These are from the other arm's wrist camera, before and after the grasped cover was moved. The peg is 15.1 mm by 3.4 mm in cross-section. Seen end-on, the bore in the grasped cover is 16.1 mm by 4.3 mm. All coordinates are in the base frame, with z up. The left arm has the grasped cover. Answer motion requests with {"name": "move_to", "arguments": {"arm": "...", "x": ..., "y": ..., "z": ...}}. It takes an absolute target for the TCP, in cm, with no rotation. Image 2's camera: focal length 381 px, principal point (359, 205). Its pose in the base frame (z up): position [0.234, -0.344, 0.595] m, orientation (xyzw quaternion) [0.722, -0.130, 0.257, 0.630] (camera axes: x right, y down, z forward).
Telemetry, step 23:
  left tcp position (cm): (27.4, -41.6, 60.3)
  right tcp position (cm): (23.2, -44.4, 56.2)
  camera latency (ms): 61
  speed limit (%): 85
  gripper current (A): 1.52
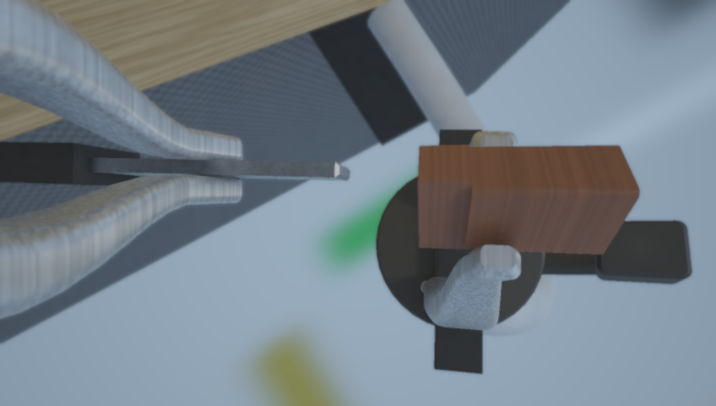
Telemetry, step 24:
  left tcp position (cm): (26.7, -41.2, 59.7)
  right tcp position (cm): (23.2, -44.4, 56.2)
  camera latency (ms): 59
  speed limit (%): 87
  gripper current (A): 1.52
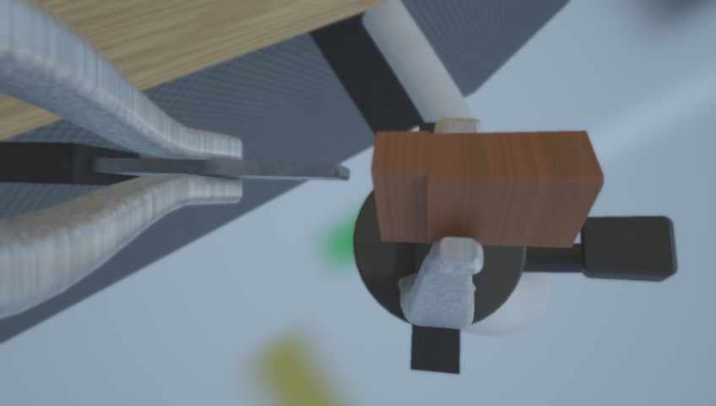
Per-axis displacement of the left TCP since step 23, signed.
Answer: (-0.7, 0.4, -0.6)
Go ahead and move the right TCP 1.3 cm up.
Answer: {"name": "move_to", "arguments": {"arm": "right", "x": 23.2, "y": -44.4, "z": 57.5}}
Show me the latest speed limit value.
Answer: 87%
